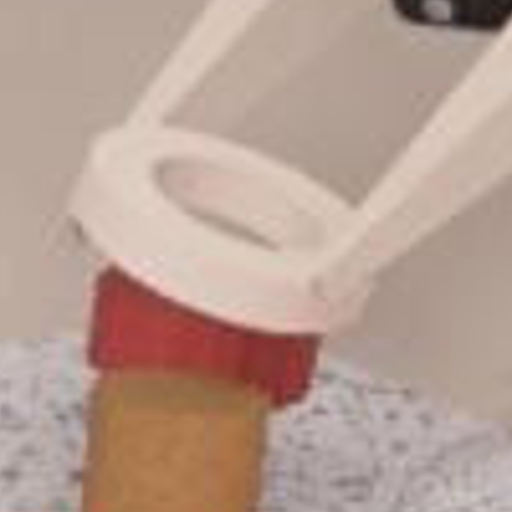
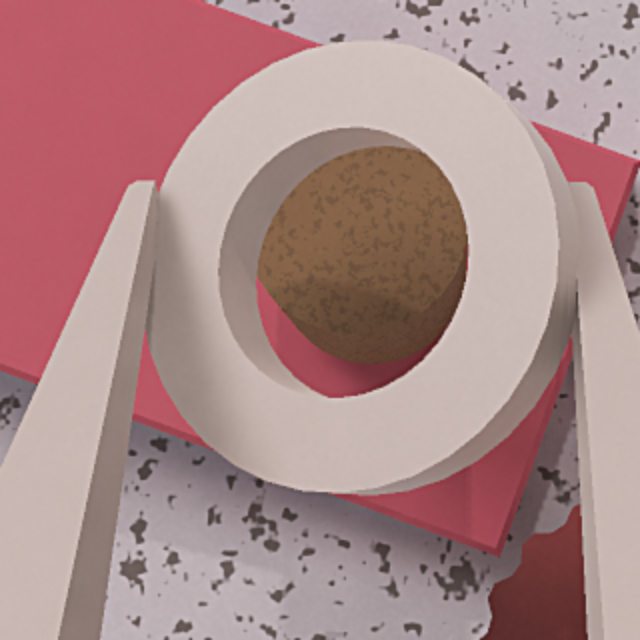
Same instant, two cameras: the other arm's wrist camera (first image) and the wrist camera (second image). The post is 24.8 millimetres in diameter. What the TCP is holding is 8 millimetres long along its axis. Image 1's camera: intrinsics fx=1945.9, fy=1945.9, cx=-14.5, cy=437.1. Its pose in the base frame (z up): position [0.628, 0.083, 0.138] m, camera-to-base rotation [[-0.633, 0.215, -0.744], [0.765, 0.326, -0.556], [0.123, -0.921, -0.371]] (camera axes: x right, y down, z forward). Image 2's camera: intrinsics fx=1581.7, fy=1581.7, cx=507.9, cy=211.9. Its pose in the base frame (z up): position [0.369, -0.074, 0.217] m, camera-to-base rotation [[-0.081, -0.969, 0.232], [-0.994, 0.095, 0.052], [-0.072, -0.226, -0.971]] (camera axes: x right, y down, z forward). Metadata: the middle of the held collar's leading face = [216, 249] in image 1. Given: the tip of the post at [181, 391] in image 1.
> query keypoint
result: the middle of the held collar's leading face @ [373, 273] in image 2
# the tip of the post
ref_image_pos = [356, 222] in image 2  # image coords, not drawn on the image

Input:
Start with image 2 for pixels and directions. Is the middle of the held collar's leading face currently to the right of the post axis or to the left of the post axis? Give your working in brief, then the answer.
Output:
Leading end at [373, 273], post at [356, 222]
Gap along the axis ≈ 18.6 mm
Pushed straight on, it lands at [381, 299]
Its miss has a component of 26.4 px right
Scale that way ≈ 9.11 px/mm
Offset = 26.4 / 9.11 = 2.9 mm
Answer: right
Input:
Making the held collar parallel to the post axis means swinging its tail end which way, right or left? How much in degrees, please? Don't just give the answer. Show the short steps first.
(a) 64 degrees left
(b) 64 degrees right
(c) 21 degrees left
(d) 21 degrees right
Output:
Leading end at [373, 273]
10 mm back along its center line: [329, 256]
If it were straight, that would be at [368, 257]
The difference has a component of 39.3 px left
At about 10.9 px/mm, that's 39.3 / 10.9 = 3.6 mm
Its tail end leans asin(3.6 / 10) = 21° that way, so its leading end points right
Answer: d
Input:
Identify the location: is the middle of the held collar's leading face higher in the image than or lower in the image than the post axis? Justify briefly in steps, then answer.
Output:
Leading end at [373, 273], post at [356, 222]
Gap along the axis ≈ 18.6 mm
Pushed straight on, it lands at [381, 299]
Its miss has a component of 76.9 px toward the bottom of the picture
Scale that way ≈ 8.98 px/mm
Offset = 76.9 / 8.98 = 8.6 mm
Answer: lower
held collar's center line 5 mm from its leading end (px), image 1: [230, 218]
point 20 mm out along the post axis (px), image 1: [196, 248]
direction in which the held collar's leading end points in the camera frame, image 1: [-0.32, 0.80, 0.50]
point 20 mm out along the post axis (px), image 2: [344, 184]
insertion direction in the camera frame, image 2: [-0.04, 0.19, 0.98]
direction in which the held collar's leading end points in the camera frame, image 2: [0.33, 0.20, 0.92]
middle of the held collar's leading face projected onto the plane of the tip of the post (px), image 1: [202, 378]
